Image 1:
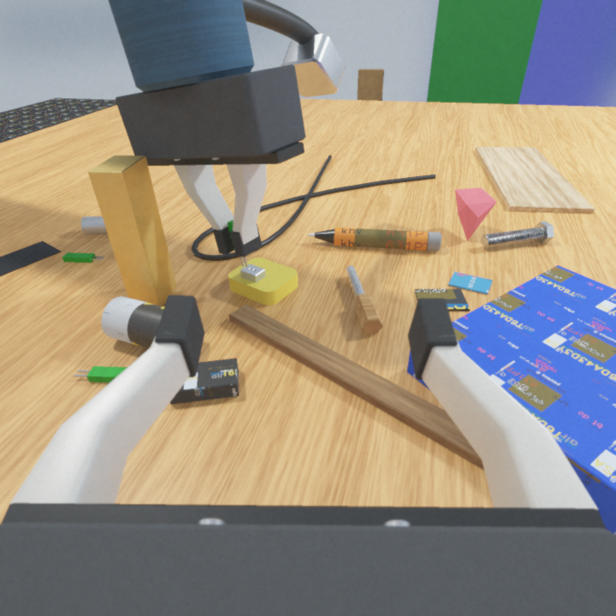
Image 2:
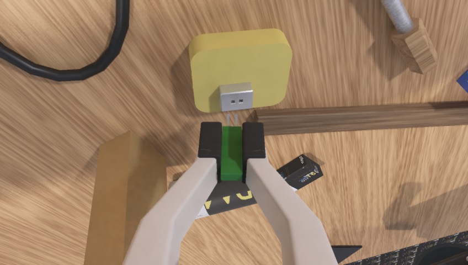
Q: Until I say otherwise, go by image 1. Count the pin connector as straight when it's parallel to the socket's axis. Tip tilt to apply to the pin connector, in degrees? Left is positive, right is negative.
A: +7°

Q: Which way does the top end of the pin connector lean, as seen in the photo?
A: Left

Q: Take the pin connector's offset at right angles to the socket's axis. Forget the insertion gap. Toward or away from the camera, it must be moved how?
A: Away from the camera

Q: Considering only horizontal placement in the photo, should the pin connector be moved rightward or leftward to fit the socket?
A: It should be moved rightward.

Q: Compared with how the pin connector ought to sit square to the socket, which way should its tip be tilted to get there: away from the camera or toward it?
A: Away from the camera

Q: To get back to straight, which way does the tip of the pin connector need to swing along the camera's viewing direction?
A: Away from the camera

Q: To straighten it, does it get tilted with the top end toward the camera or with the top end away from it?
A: Top toward
